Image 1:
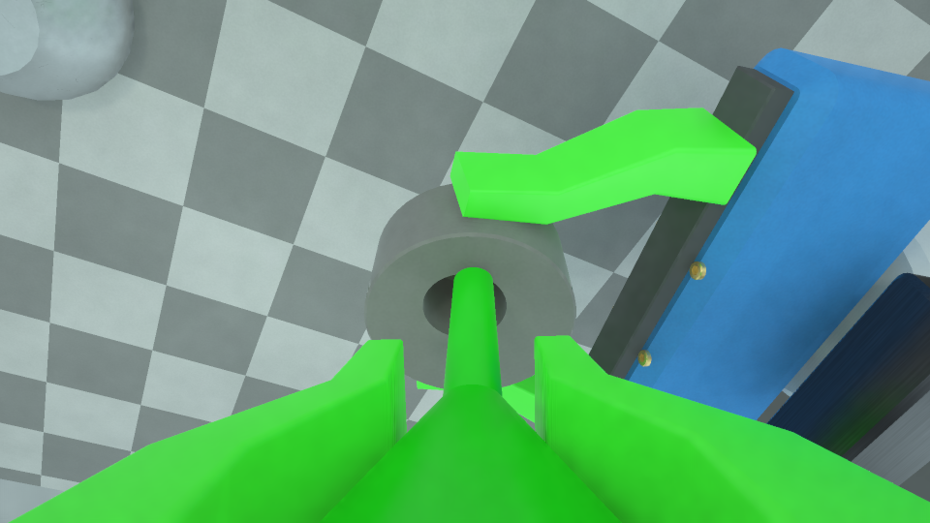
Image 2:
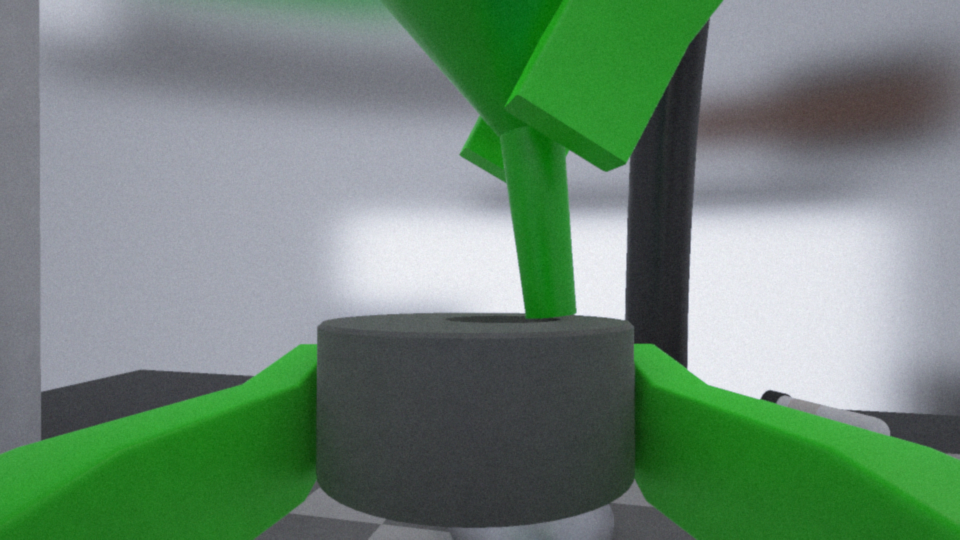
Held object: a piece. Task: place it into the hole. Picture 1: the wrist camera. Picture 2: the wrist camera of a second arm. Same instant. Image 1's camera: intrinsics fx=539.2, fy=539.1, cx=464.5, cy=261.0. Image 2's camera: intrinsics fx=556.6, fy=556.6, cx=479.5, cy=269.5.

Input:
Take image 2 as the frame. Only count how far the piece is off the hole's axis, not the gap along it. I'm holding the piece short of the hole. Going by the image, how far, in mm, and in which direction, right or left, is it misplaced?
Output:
8.5 mm, right
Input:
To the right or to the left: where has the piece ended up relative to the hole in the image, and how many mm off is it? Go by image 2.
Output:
To the right, 8.5 mm
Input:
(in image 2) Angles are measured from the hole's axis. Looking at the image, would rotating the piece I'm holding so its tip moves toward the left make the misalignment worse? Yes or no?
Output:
No
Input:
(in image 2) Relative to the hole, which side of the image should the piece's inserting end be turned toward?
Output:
Left
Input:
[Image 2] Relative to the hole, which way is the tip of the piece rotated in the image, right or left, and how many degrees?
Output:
Right, 6 degrees
